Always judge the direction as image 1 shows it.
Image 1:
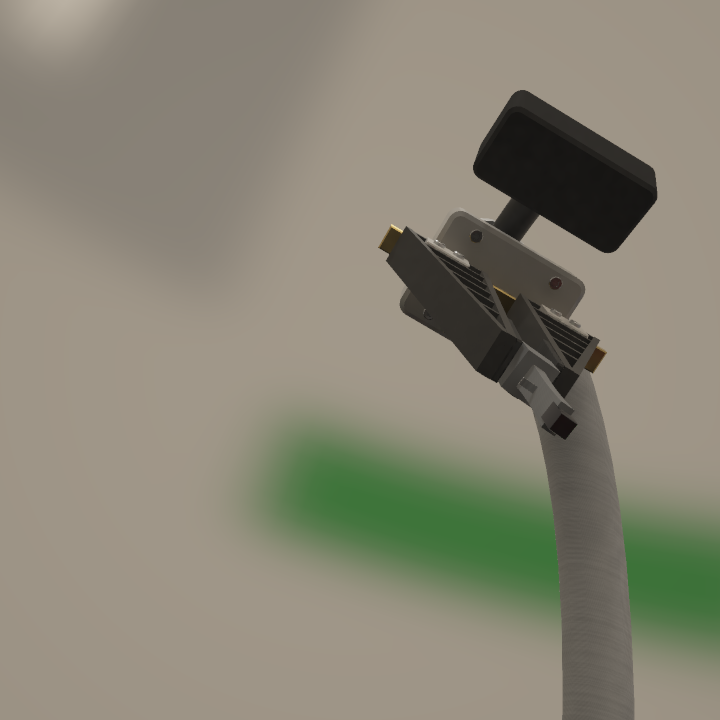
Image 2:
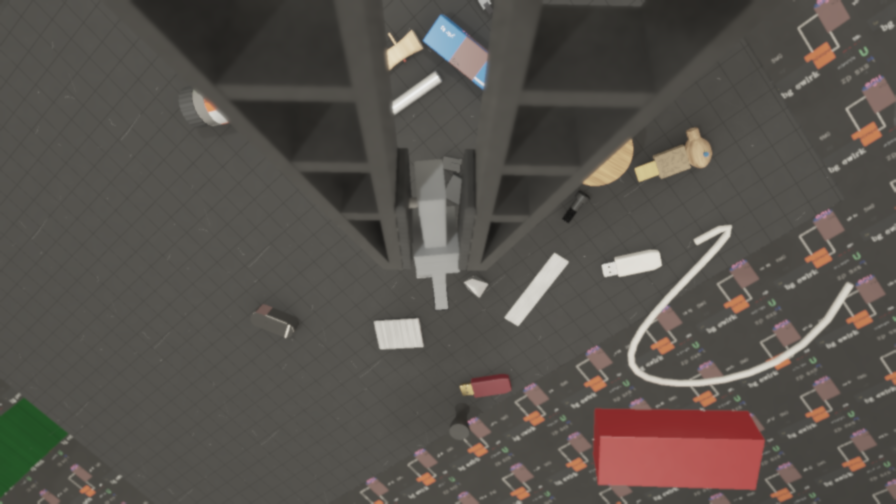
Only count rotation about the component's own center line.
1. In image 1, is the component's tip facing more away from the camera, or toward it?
Toward
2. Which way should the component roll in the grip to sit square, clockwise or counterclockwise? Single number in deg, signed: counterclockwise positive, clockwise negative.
5
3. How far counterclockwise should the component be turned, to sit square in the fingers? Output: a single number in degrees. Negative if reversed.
5
